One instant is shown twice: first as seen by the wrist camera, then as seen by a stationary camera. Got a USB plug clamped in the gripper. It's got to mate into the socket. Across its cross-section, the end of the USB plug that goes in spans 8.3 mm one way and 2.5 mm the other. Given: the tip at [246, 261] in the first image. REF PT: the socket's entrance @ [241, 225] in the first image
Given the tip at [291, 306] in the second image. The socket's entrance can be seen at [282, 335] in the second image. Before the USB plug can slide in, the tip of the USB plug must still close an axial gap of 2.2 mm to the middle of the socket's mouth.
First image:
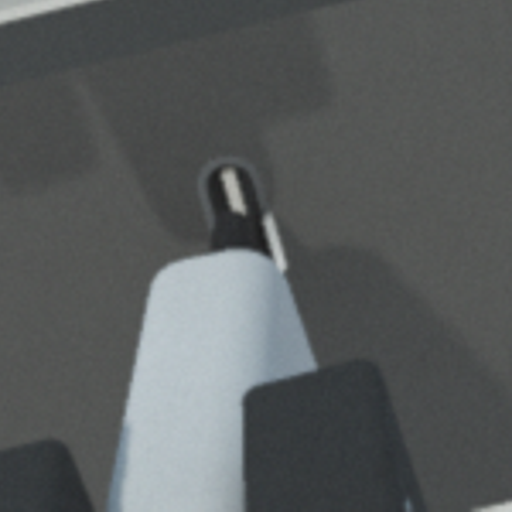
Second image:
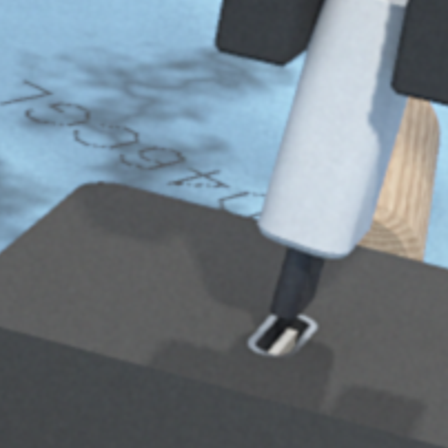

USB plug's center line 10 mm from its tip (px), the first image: [234, 375]
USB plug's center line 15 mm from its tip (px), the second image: [338, 143]
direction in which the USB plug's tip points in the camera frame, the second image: [-0.27, 0.94, 0.19]
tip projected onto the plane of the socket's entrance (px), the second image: [287, 329]
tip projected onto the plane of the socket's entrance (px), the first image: [246, 243]
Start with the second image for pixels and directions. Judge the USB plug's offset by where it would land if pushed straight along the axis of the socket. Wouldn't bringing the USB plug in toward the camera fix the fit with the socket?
Yes
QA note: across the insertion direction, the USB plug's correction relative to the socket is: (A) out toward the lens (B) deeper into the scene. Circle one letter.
A
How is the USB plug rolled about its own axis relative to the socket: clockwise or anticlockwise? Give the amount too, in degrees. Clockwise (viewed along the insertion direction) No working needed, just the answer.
2° anticlockwise
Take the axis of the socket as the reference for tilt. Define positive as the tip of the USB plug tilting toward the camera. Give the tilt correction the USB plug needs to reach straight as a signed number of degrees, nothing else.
-3
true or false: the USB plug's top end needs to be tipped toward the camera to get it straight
true
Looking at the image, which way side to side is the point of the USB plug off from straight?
Left
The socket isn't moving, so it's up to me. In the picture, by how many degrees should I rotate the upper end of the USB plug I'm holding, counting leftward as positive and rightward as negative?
6°
